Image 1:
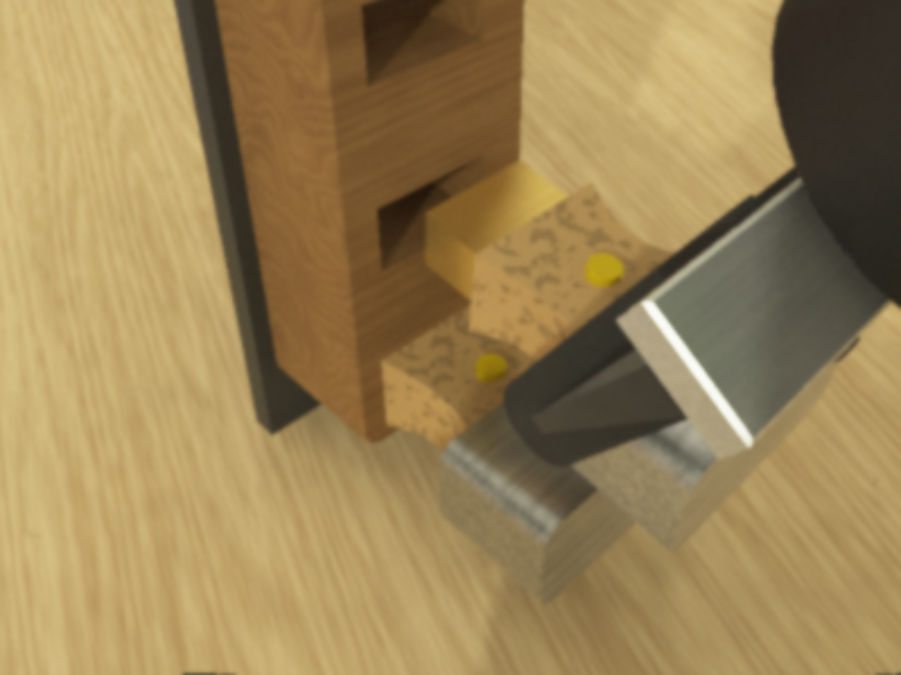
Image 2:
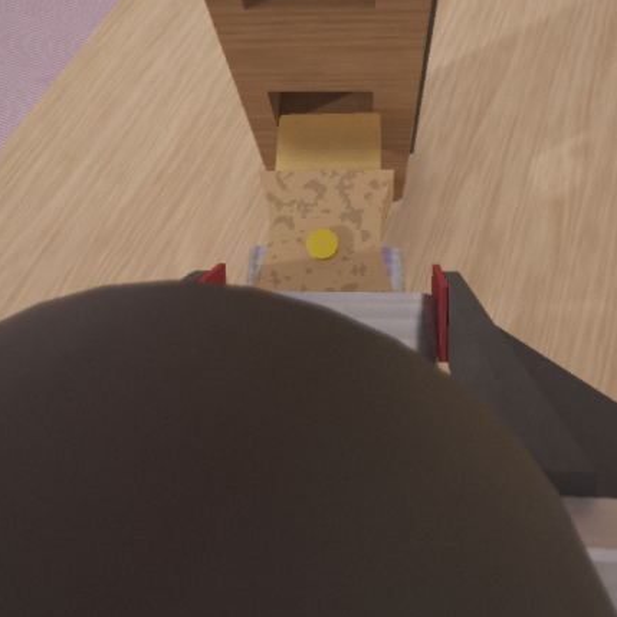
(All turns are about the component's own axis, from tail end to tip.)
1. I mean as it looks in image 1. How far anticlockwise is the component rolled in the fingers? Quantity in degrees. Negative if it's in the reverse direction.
0
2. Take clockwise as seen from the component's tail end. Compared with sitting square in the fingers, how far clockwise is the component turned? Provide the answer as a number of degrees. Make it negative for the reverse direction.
0
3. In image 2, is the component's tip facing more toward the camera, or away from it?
Away
